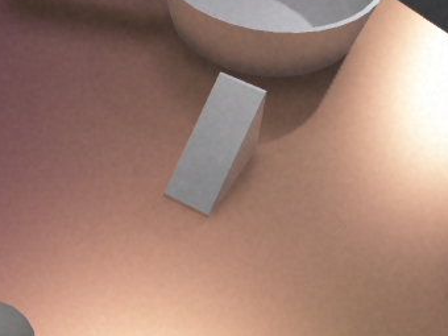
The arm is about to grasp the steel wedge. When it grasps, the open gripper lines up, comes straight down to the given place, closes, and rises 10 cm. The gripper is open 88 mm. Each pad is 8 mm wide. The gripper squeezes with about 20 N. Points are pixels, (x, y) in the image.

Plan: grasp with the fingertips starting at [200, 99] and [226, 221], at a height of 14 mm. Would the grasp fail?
Yes
